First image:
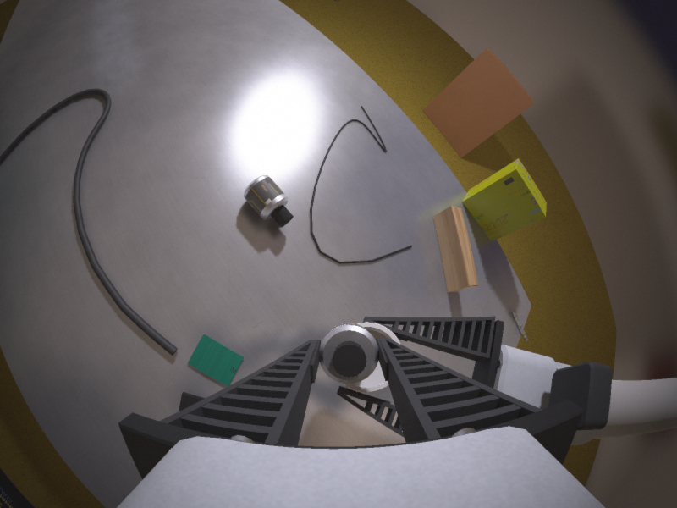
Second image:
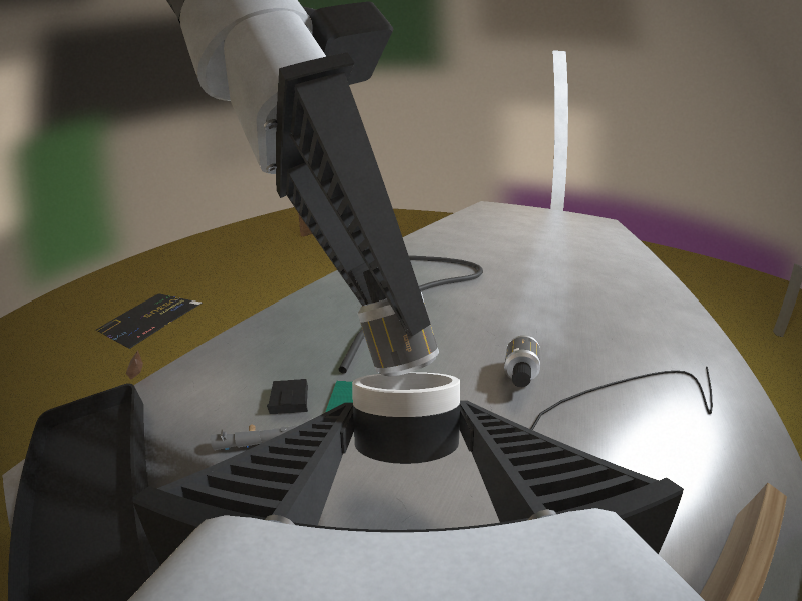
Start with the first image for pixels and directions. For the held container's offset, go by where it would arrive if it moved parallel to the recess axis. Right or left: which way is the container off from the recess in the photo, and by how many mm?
Left, 9.8 mm
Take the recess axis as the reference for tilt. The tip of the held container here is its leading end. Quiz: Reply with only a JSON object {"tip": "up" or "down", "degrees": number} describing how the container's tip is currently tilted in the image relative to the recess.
{"tip": "up", "degrees": 17}
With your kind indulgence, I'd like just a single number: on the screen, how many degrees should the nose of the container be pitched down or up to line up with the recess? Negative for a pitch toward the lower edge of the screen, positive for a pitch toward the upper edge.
-17°
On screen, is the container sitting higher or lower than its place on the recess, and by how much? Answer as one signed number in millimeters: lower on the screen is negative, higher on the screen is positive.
+4.9 mm
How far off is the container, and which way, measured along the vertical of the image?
4.9 mm toward the top
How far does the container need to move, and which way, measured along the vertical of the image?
4.9 mm toward the bottom
